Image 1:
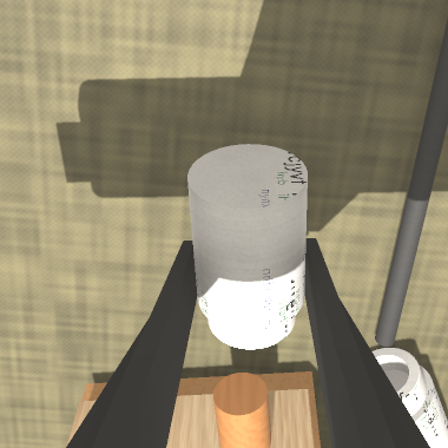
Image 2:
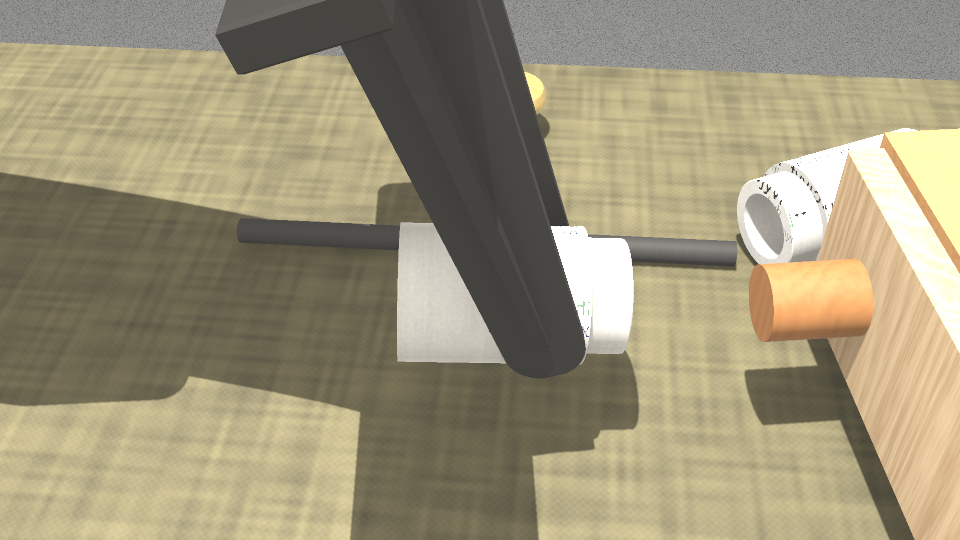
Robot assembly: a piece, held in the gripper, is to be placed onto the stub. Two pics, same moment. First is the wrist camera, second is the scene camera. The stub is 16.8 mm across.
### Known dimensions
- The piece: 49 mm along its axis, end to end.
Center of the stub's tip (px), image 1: [240, 393]
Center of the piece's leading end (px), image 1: [251, 316]
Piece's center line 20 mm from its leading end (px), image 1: [250, 262]
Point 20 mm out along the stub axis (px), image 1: [235, 343]
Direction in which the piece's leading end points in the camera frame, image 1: [0.02, 0.86, 0.50]
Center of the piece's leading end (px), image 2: [622, 296]
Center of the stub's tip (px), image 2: [760, 303]
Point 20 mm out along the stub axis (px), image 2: [669, 308]
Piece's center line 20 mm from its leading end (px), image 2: [531, 294]
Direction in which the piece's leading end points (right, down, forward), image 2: [1.00, 0.02, 0.05]
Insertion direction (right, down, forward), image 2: [1.00, -0.06, 0.04]
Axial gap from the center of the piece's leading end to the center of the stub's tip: 29.2 mm
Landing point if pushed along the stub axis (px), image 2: [753, 288]
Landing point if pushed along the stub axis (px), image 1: [258, 389]
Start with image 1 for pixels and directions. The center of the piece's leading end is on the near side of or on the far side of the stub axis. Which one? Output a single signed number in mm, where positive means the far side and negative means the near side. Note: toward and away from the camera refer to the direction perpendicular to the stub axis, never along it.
0.5
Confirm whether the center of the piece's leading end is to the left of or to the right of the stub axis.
Right
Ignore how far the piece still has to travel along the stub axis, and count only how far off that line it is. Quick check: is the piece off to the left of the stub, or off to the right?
It's off to the right.
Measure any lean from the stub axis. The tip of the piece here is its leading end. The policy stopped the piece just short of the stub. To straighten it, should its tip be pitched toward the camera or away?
Its tip should be pitched toward the camera.
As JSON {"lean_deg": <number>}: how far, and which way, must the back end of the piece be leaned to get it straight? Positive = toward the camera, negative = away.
{"lean_deg": -3.8}
